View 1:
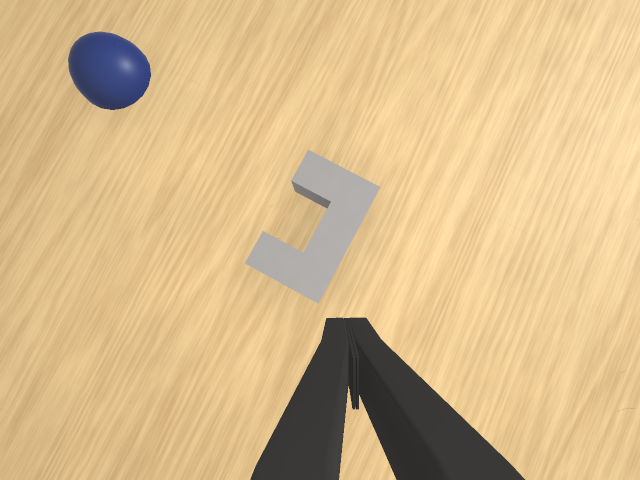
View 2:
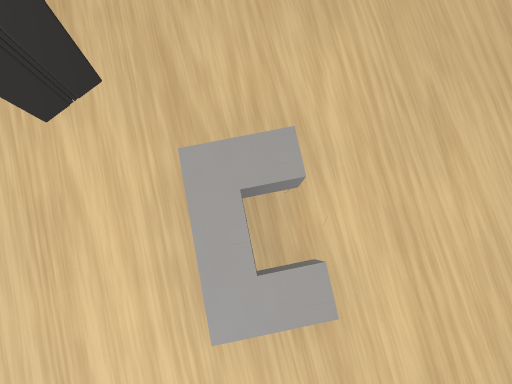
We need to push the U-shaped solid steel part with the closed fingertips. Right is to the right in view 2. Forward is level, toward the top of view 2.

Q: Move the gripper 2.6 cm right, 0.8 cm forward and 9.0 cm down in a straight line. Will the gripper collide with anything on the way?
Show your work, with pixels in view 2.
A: Path of the gripper's tip: (58, 80) to (206, 149)
Height above the table: 10.6 cm to 1.6 cm
After 7.9 cm, a finger hits the U-shaped solid steel part at (178, 148).
Answer: Yes
